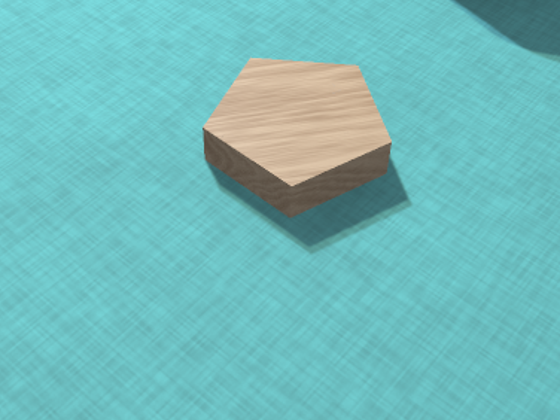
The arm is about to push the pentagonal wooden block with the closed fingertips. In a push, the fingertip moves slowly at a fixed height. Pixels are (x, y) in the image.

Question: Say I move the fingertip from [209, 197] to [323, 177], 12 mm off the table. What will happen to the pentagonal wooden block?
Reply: It slides, and turns counterclockwise by about 30° (seen from above).
